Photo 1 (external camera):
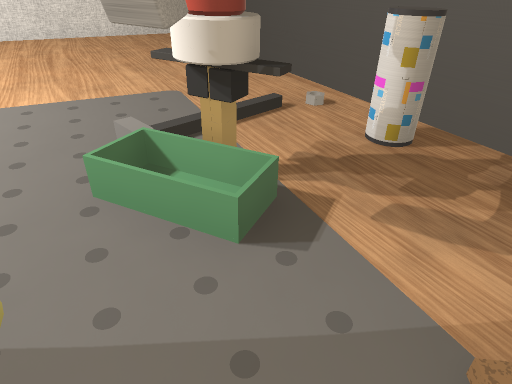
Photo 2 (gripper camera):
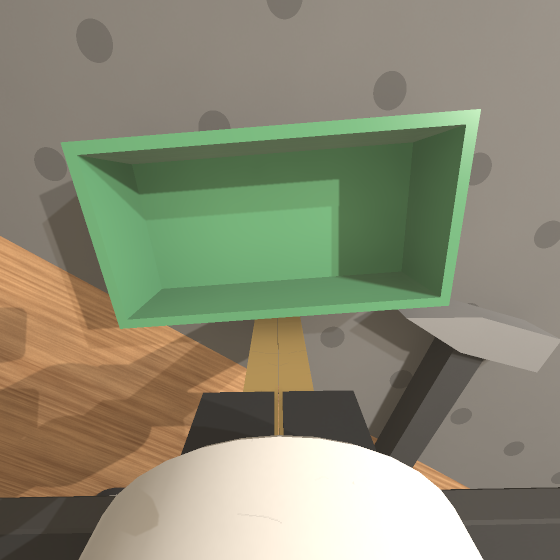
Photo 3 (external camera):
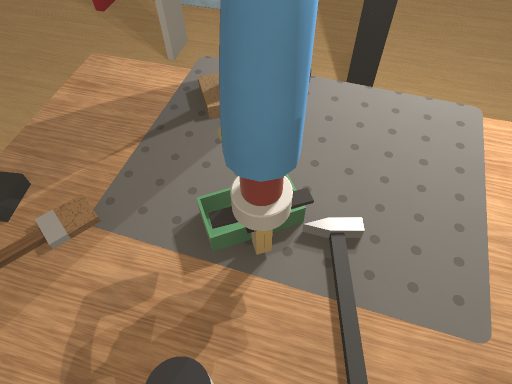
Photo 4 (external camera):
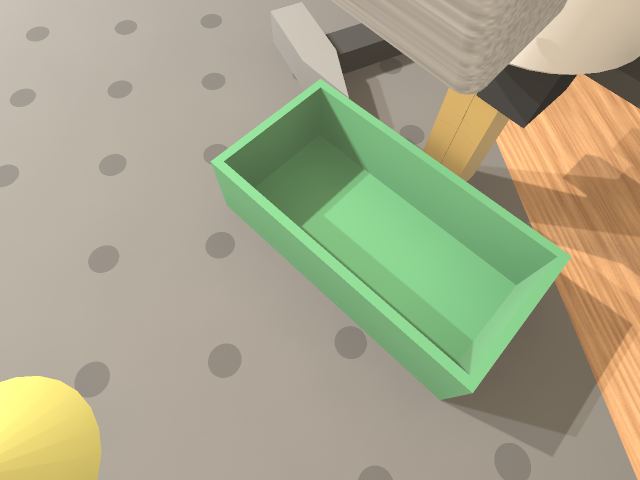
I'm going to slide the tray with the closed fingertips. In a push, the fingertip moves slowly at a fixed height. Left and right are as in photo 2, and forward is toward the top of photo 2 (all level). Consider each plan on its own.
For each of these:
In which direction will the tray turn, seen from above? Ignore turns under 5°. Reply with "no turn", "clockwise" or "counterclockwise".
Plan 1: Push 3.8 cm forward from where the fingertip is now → no turn
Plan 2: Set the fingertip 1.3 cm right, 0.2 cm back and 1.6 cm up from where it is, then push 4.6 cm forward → counterclockwise
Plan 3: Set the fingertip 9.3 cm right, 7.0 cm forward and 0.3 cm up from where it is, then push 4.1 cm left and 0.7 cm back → no turn
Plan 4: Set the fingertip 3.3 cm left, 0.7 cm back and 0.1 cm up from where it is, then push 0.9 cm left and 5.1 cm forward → clockwise
